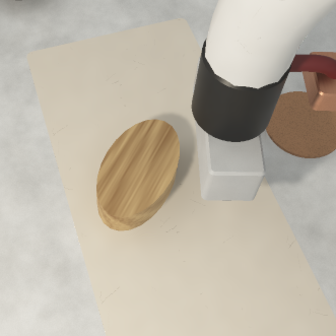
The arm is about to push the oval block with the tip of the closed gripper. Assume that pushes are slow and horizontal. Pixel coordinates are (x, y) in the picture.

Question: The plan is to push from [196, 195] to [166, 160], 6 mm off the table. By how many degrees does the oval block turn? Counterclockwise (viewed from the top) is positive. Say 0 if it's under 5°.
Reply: 27
